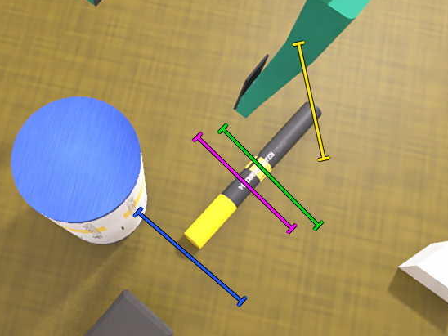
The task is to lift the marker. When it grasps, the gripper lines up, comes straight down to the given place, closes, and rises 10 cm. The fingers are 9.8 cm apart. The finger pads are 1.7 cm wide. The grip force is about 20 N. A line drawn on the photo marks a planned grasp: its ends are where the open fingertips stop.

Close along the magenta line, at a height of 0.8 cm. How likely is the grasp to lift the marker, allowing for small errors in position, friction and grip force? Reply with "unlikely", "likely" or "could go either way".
likely
